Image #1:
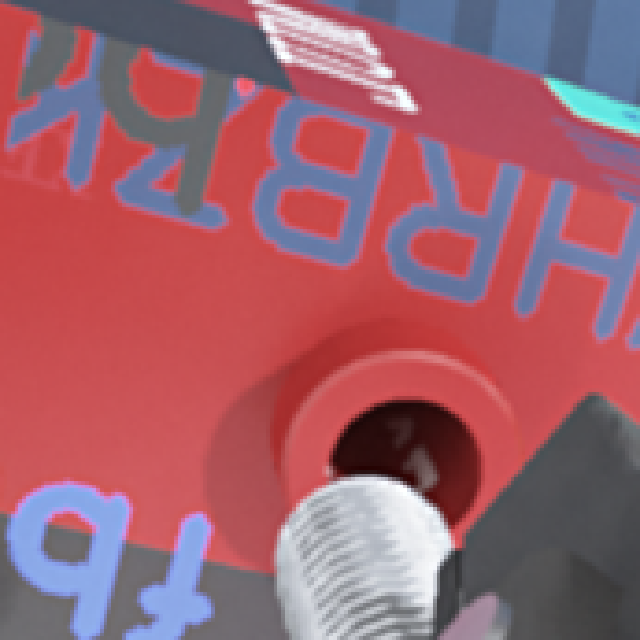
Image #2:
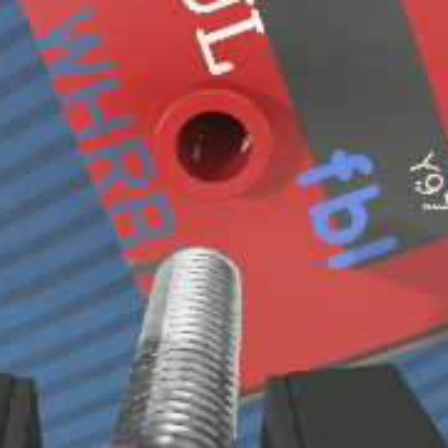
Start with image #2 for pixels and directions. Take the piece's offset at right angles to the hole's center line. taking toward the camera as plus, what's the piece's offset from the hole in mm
-8.5 mm
